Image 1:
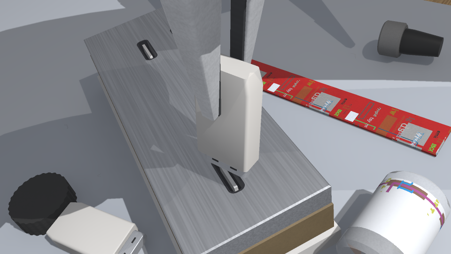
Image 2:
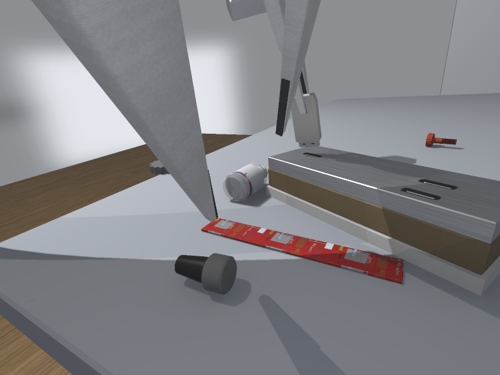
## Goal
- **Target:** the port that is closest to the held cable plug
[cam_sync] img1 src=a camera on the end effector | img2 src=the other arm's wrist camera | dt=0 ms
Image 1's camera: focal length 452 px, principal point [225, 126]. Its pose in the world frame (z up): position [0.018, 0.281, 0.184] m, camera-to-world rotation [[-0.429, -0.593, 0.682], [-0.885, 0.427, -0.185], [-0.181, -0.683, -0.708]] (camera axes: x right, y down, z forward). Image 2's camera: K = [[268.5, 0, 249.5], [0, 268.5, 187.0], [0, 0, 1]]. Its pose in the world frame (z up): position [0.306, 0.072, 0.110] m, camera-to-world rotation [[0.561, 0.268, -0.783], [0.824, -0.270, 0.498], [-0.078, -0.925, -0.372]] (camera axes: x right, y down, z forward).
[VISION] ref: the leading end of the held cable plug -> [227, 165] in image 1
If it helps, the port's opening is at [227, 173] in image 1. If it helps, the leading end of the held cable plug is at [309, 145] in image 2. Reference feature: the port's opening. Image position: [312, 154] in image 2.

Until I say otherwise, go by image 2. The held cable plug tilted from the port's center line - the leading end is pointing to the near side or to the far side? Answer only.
Far side
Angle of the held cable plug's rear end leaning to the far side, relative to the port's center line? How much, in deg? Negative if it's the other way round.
-8.9
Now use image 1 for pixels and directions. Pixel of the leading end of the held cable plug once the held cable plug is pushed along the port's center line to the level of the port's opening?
[231, 178]
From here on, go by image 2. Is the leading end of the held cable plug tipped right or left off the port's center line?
Right
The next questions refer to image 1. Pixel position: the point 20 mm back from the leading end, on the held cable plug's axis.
[227, 126]
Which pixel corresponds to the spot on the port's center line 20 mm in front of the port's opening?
[217, 141]
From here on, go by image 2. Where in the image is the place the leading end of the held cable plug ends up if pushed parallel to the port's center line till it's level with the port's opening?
[309, 154]
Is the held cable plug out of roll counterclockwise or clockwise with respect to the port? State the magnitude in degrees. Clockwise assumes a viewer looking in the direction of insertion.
Counterclockwise, 30.6°
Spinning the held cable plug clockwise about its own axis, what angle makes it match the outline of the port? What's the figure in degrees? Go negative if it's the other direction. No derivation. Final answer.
30.6
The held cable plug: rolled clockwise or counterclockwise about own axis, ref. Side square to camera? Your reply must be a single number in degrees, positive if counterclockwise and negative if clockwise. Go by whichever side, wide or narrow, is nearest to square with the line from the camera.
-16.1
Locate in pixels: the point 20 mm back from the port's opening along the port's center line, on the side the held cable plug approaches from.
[312, 133]
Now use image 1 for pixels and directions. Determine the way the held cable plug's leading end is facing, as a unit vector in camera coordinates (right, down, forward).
[0.01, 0.76, 0.65]
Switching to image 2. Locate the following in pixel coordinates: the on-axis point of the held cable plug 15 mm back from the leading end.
[307, 130]
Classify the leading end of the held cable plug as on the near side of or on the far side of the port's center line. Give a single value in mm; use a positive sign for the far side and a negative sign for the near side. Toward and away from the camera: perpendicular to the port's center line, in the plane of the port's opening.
2
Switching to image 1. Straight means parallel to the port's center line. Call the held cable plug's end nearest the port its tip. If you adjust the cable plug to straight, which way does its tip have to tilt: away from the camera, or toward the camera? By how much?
Away from the camera, 3.4 degrees
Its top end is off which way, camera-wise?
Away from the camera.
